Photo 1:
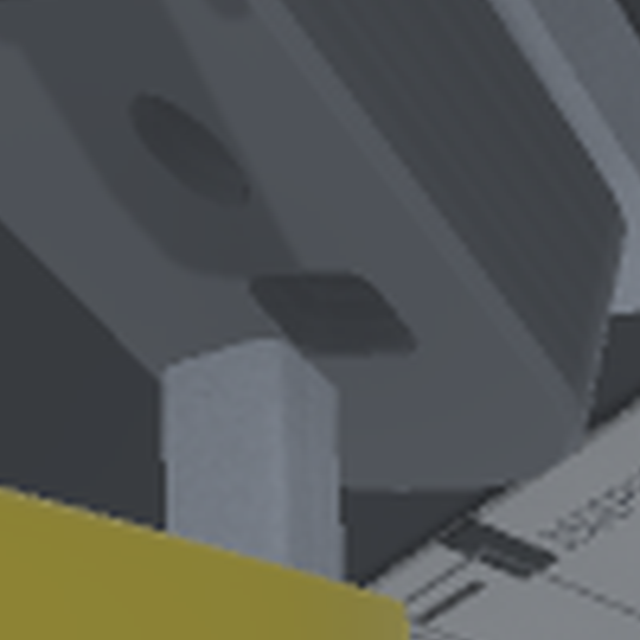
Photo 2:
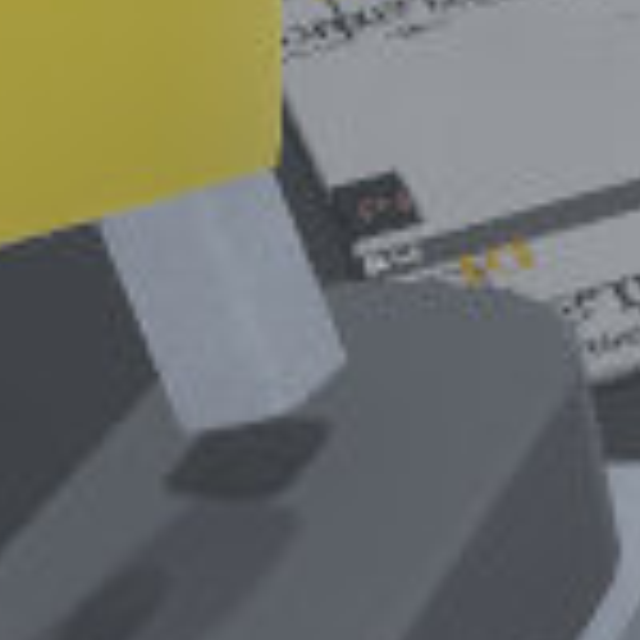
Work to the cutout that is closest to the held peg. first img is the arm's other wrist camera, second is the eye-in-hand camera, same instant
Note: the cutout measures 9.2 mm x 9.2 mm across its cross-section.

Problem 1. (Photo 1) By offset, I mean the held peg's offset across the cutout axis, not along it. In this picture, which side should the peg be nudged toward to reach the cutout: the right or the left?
It should be nudged toward the right.

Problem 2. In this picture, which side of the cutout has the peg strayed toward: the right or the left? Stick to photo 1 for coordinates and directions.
It has strayed toward the left.

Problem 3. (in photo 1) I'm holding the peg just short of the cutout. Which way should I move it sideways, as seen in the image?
Right.

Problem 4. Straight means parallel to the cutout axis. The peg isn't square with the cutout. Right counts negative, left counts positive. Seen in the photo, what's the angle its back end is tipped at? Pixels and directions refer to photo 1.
-15°

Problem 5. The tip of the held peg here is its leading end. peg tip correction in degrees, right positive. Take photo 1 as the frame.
15
